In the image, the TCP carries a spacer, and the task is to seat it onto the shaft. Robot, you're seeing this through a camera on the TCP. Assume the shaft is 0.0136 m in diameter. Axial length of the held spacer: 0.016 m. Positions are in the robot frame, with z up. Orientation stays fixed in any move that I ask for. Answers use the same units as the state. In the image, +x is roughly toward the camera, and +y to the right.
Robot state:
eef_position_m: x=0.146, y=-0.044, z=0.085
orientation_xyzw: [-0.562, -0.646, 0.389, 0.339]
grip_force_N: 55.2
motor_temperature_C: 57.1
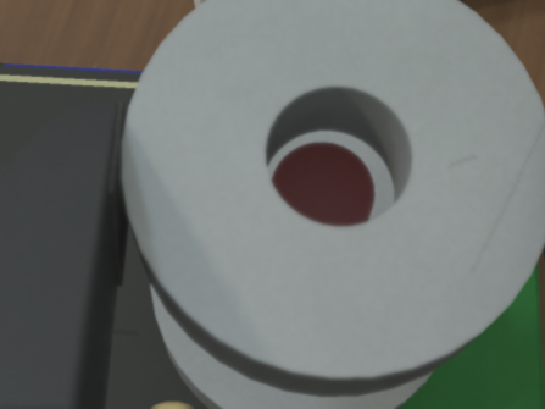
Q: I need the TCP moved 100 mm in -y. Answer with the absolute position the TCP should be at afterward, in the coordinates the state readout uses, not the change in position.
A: x=0.146, y=-0.144, z=0.085
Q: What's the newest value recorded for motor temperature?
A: 57.1 C
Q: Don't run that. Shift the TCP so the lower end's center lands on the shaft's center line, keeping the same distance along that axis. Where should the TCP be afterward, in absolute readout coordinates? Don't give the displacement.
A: x=0.146, y=-0.045, z=0.085
